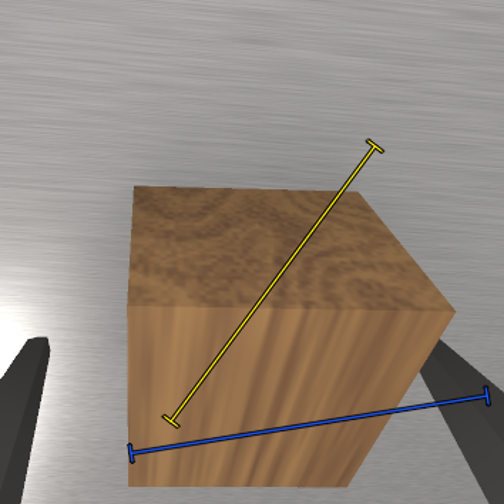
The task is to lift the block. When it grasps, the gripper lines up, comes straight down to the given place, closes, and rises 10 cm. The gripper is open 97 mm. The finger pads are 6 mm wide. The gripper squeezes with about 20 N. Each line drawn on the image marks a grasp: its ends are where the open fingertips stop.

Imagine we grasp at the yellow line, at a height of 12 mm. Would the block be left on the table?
No
